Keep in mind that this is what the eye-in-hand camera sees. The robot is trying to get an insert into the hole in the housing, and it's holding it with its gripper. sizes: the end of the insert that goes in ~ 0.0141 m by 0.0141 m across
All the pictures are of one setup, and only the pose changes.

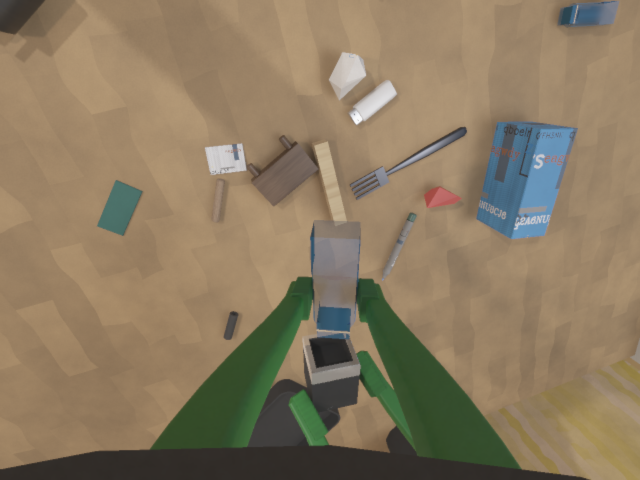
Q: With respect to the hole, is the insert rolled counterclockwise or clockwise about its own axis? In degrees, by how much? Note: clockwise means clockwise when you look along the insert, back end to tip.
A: Clockwise, 18°
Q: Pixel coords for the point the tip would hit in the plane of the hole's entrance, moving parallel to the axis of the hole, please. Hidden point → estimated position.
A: (333, 346)

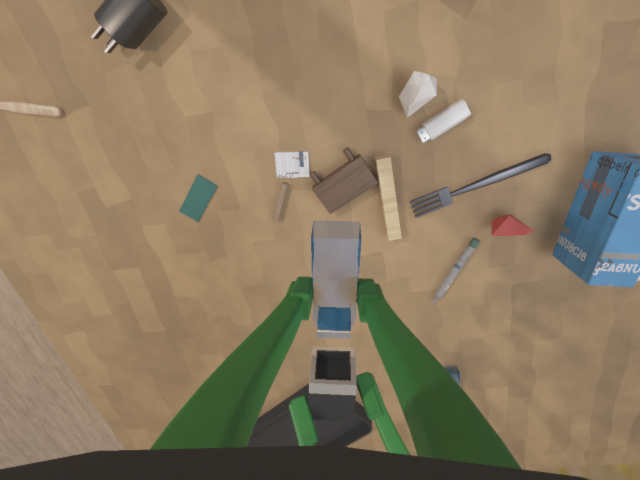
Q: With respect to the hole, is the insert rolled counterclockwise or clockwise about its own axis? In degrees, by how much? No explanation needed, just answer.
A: 0°
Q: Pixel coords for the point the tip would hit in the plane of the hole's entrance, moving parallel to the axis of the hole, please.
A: (333, 364)

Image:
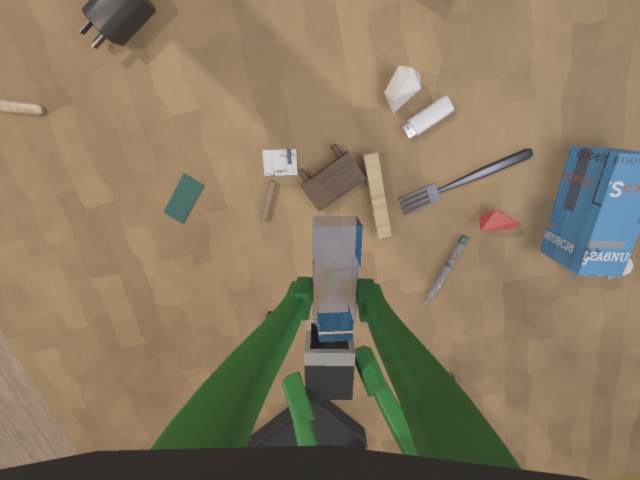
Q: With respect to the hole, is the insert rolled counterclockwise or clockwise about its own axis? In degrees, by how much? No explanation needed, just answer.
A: Counterclockwise, 5°
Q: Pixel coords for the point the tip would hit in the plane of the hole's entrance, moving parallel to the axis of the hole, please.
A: (333, 342)

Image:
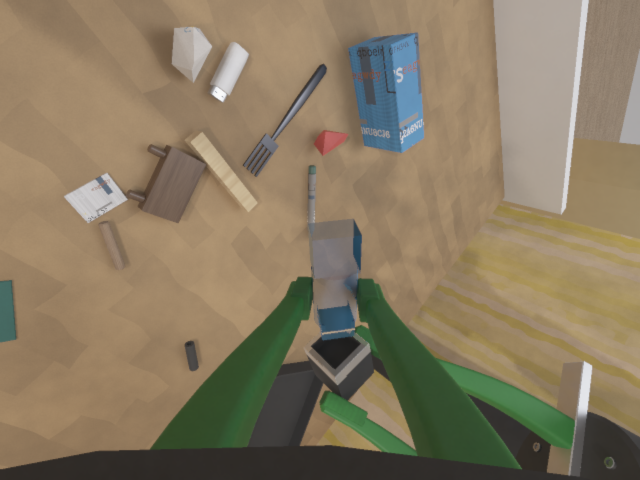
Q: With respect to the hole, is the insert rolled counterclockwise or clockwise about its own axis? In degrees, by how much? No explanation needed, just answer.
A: Clockwise, 32°
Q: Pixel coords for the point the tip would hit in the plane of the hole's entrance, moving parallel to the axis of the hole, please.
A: (339, 340)

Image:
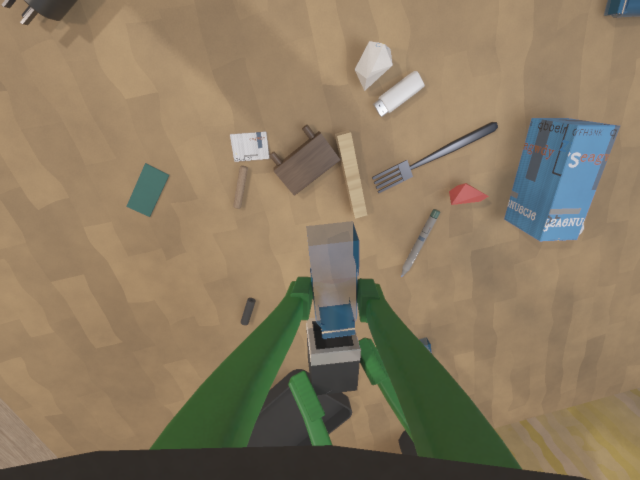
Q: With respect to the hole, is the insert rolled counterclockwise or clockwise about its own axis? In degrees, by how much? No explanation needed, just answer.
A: Clockwise, 1°
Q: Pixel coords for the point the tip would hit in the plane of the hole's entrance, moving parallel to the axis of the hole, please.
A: (336, 334)

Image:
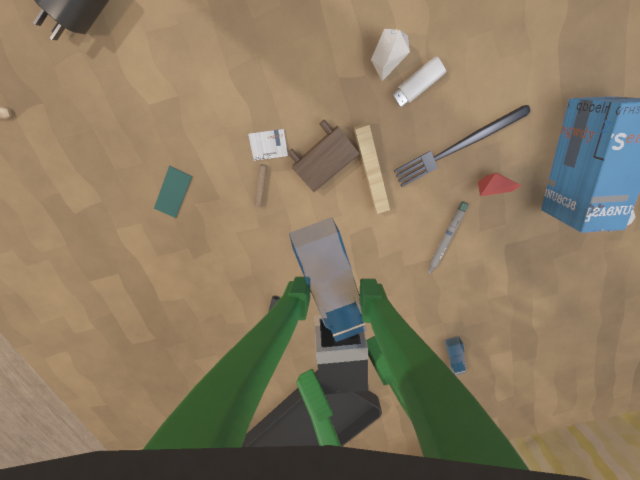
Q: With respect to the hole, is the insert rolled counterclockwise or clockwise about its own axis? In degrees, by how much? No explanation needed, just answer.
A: Counterclockwise, 8°
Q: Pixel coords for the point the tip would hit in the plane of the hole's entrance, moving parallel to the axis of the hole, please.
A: (347, 329)

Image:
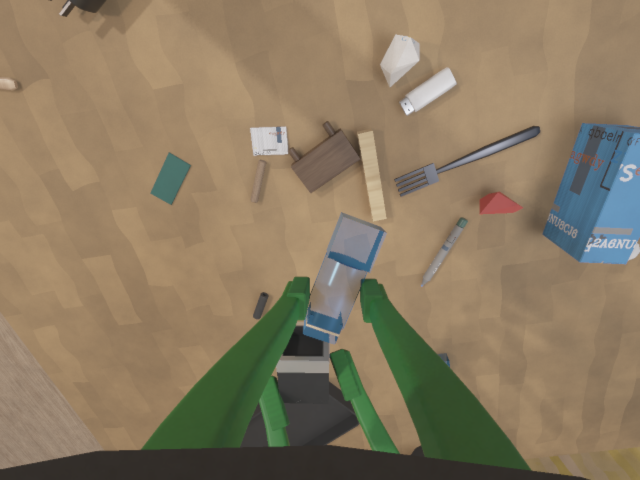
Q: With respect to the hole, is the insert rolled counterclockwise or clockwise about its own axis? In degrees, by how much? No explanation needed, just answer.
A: Clockwise, 2°
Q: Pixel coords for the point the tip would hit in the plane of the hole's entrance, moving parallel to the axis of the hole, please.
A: (318, 340)

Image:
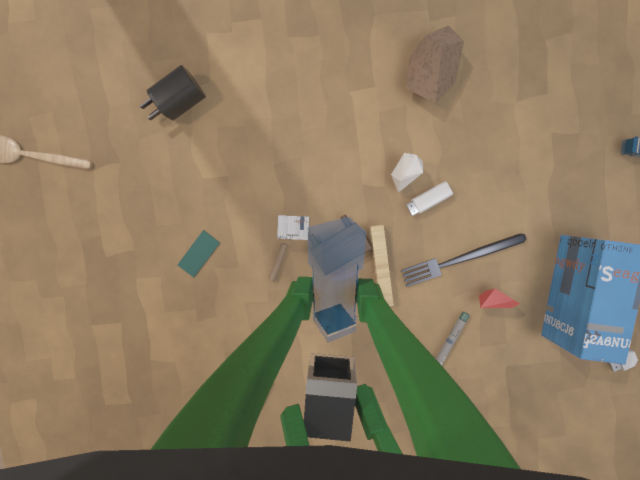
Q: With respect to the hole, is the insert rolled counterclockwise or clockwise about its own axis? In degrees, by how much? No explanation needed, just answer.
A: Counterclockwise, 29°
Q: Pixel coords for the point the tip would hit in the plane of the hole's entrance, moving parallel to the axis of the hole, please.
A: (330, 369)
